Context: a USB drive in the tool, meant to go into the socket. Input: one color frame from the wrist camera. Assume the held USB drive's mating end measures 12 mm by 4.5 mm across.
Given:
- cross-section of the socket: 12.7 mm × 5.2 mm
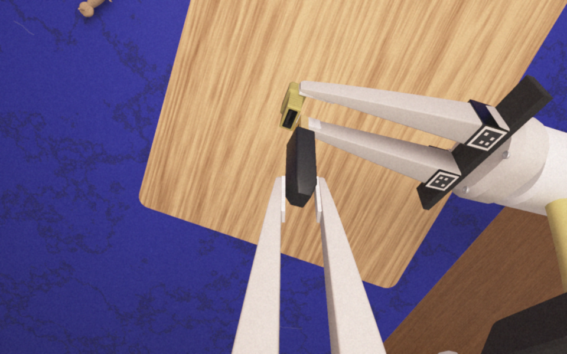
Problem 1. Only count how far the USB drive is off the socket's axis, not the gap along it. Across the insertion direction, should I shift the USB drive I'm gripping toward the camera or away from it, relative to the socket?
I should shift it toward the camera.
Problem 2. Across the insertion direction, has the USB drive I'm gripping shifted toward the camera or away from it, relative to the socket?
It has shifted away from the camera.
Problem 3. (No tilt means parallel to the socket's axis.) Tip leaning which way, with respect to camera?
Toward the camera.
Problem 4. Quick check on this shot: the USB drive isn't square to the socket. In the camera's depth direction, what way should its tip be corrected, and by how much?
Away from the camera, 3°
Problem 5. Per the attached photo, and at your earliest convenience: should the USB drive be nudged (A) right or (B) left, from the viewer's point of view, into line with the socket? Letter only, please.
B
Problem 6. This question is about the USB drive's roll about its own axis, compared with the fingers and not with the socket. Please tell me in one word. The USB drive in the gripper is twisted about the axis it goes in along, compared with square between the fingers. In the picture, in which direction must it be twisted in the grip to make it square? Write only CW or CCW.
CCW
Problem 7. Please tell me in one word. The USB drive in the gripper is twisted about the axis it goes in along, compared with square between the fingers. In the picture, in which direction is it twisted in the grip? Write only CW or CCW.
CW
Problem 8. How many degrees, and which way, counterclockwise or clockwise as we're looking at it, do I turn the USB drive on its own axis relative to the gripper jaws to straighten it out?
21 degrees counterclockwise
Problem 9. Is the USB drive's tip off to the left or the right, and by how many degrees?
The left, 6°
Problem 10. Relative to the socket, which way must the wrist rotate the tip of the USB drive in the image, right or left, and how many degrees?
Right, 6 degrees
